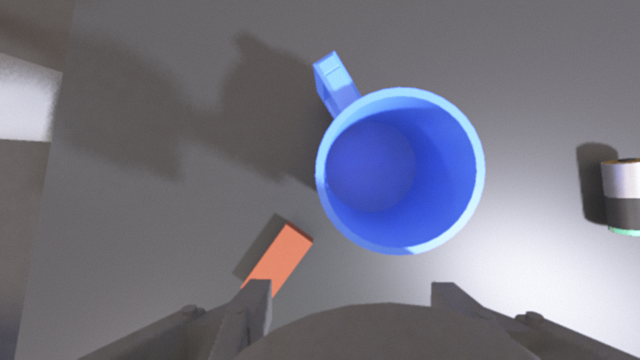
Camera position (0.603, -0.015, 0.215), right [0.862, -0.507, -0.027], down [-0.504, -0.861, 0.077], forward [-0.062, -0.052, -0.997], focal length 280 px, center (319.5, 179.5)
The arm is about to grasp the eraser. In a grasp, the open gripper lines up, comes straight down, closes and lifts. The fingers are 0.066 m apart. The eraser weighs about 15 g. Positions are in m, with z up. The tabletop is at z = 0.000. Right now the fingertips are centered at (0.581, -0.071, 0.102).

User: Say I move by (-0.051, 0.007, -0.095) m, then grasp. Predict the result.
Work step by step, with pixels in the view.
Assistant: Open fingertips: (235, 261) and (320, 263)
Their height above the table: 0.006 m
Way in: clear.
The fingers overlap it by 0.007 m from their tips.
Width at the pads: 0.041 m
Once gripped, the pads press on it head-on.
Weight: about 15 g
Center of mass: (277, 262), 0.000 m horizontally from the middle of where it's gripped
The pads can hold that.
Answer: It's held firmly, and lifts cleanly.

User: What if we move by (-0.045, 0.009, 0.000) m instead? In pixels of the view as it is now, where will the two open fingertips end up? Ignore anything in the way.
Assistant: (170, 332) and (324, 336)

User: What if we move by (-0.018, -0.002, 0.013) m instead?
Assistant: (227, 343) and (403, 348)

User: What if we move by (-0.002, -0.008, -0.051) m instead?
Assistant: (292, 269) and (403, 270)

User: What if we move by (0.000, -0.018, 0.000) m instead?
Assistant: (294, 336) and (451, 339)
